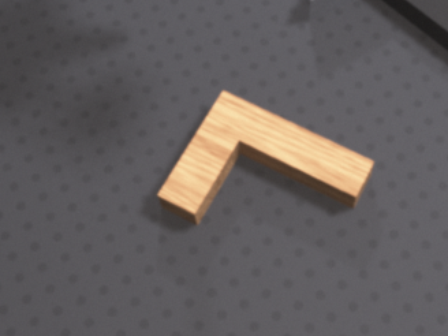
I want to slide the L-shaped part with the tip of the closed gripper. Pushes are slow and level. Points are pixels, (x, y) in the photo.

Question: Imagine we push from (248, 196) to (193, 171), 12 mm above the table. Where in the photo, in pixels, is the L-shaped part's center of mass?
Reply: (258, 157)

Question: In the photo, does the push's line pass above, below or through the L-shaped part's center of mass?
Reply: Below it

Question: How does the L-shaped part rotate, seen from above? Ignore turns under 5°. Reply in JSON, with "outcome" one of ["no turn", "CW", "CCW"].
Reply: {"outcome": "CW"}
